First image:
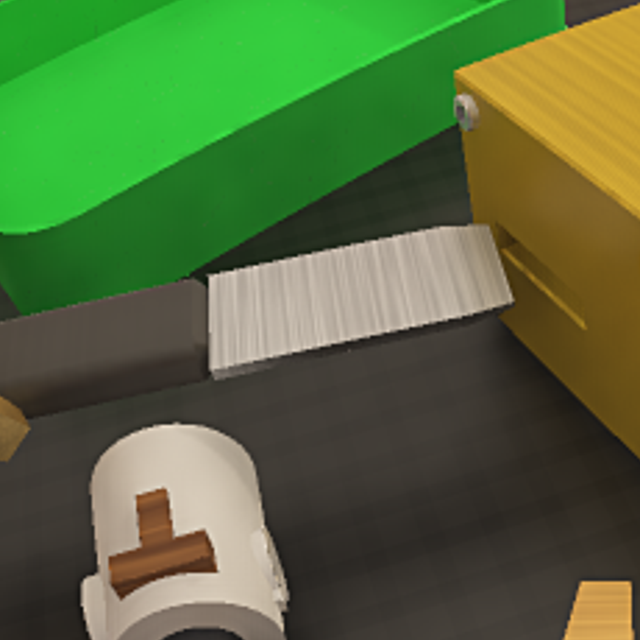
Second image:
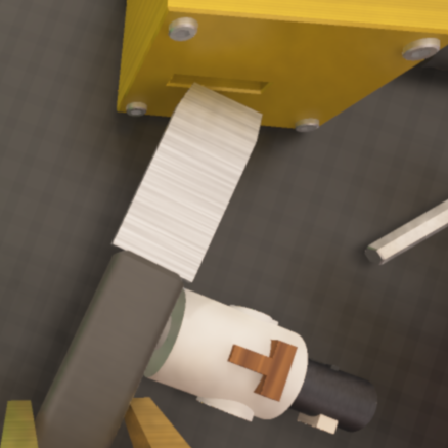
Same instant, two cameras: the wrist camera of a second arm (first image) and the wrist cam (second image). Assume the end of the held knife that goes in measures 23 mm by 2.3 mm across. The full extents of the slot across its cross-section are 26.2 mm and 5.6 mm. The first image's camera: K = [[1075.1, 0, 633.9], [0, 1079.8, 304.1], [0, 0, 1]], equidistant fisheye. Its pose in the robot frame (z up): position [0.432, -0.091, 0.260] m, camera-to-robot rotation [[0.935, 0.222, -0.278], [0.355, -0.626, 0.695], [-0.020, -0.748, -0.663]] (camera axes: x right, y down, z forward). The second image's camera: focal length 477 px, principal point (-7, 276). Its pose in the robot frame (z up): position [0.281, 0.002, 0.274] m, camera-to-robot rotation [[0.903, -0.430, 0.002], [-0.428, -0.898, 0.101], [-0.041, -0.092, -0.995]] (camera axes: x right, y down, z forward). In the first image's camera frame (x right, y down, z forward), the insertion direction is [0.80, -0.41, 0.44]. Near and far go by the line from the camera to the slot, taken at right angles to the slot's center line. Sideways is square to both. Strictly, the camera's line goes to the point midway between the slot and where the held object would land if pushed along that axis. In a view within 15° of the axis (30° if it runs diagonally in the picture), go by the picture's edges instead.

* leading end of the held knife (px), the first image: (500, 264)
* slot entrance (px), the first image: (539, 273)
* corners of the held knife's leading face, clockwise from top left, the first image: (488, 224), (514, 301), (514, 307), (488, 230)
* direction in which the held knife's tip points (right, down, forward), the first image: [0.95, -0.20, 0.22]
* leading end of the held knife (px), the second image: (227, 99)
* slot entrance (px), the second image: (218, 84)
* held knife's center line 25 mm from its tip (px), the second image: (189, 179)
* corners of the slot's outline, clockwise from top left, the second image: (175, 75), (270, 83), (259, 92), (168, 84)
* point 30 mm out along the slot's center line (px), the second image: (210, 185)
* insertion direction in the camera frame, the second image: [0.12, -0.99, 0.09]
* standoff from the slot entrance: 7.5 mm
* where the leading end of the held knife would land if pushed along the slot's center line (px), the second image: (229, 73)
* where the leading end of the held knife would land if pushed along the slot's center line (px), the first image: (537, 247)

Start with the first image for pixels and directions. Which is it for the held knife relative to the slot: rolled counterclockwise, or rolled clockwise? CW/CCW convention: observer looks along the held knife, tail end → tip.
clockwise

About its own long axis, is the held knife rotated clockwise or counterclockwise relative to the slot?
clockwise

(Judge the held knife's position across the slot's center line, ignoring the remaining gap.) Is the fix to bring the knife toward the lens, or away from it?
Away from the lens, 4.5 mm.

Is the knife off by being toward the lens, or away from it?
Toward the lens, 4.5 mm.

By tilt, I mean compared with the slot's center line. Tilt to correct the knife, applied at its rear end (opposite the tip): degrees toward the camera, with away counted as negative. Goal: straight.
14°

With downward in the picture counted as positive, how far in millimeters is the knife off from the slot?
-4.3 mm
